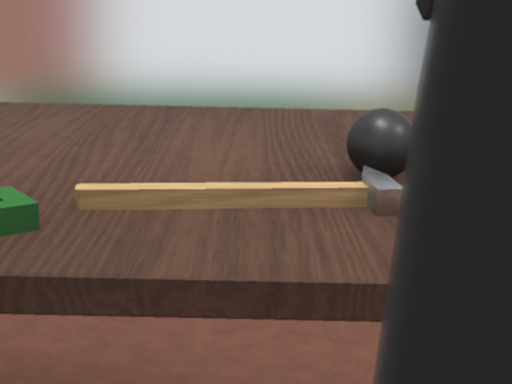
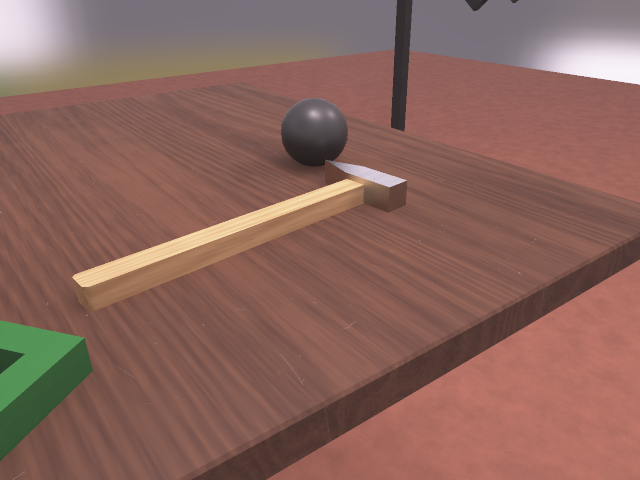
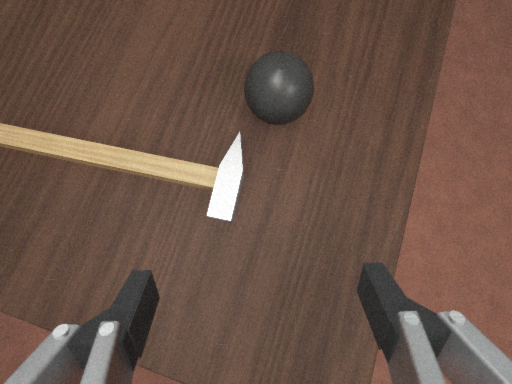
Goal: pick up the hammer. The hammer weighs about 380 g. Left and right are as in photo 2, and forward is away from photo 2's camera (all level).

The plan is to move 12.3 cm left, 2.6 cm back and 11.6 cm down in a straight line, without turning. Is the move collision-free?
Yes
